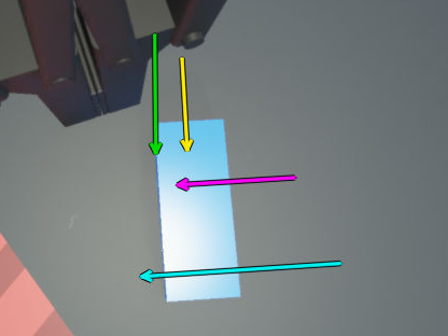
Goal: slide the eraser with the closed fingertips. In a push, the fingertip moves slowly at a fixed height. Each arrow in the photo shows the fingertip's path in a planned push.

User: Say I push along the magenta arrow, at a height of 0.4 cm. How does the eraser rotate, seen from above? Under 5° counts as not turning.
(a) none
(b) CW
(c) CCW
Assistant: c
